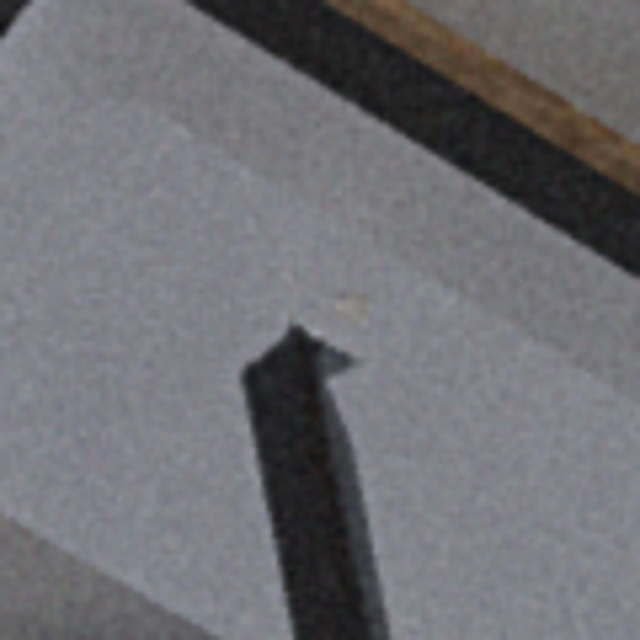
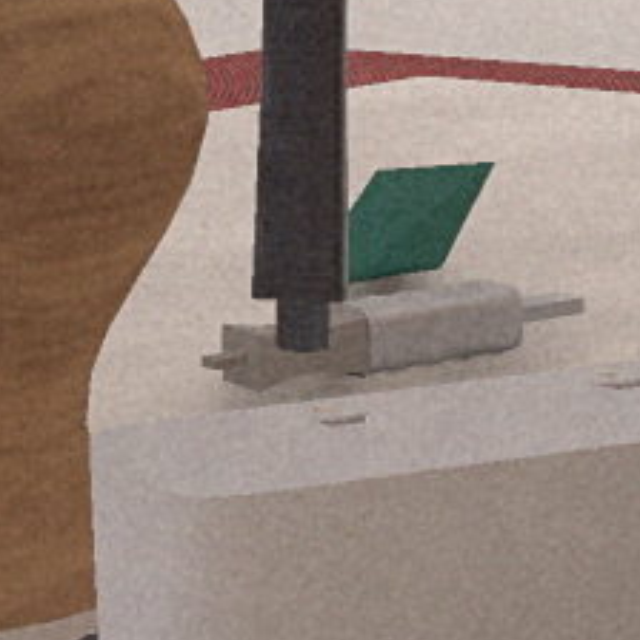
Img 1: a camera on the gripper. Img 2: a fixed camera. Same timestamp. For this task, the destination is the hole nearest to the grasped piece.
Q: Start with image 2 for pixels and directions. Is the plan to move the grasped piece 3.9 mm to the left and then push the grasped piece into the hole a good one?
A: Not yet. That move goes the wrong way. Swing the grasped piece's back end 3° to the left, pivoting on its tip. Turn it 36° anticlockwise, as seen from its back end. Move the grasped piece 3.9 mm to the right. Then push it straight in.
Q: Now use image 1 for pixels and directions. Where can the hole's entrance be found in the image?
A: (312,358)
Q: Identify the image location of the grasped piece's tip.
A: (287,368)
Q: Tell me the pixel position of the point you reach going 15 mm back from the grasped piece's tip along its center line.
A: (319,525)
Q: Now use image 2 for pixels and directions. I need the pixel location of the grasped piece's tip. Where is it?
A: (299,349)
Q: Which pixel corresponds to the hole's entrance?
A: (344,420)
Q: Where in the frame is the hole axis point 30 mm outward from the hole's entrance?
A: (335,87)
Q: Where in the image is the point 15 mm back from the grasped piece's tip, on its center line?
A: (302,183)
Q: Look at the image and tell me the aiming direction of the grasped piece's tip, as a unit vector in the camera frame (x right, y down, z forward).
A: [0.00, 0.98, 0.21]
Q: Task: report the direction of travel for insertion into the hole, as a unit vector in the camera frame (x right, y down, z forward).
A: [0.05, 0.97, 0.24]
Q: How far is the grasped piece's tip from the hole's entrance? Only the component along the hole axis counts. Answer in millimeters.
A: 6.6 mm
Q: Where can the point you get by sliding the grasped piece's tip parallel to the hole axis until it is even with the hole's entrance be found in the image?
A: (301,420)
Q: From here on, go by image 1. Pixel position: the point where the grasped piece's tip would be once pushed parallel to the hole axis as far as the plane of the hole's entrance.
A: (281,309)
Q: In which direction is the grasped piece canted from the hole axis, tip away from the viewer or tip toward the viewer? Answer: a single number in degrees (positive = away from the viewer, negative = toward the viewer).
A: -2
